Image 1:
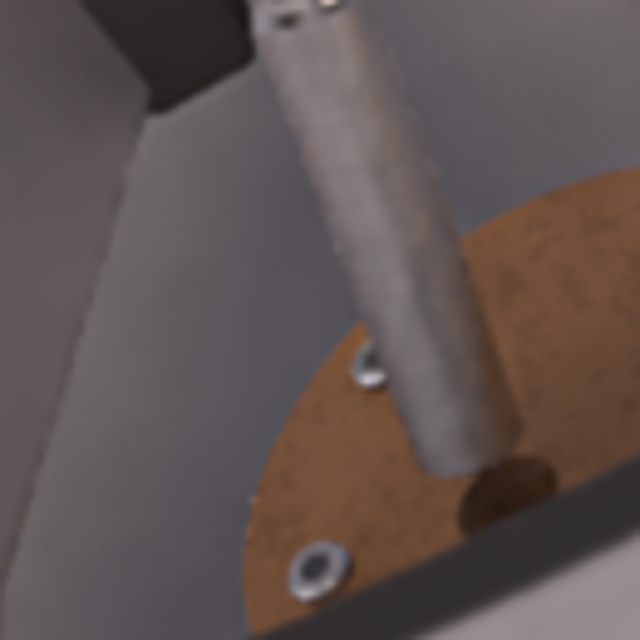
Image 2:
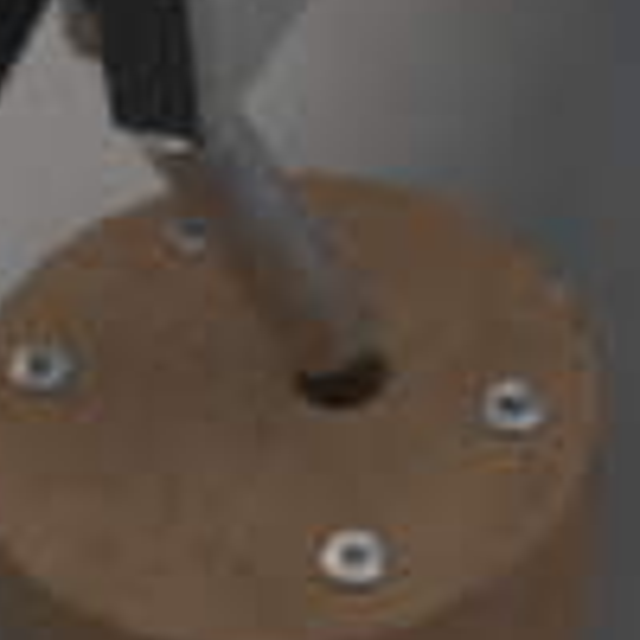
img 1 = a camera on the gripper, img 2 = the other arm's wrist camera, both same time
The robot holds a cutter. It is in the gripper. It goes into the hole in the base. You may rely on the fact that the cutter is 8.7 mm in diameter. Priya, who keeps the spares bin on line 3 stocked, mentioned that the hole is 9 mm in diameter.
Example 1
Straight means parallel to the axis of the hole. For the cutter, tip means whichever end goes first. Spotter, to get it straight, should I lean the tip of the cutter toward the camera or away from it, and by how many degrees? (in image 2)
Toward the camera, 10°

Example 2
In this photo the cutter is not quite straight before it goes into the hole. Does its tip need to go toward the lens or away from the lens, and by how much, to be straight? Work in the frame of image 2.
Toward the lens, 10°

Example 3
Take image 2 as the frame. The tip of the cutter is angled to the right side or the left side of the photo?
It is angled to the right side.

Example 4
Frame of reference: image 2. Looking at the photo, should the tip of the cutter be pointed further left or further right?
It should be pointed further left.

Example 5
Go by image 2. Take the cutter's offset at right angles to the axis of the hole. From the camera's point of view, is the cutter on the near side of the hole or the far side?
The near side.
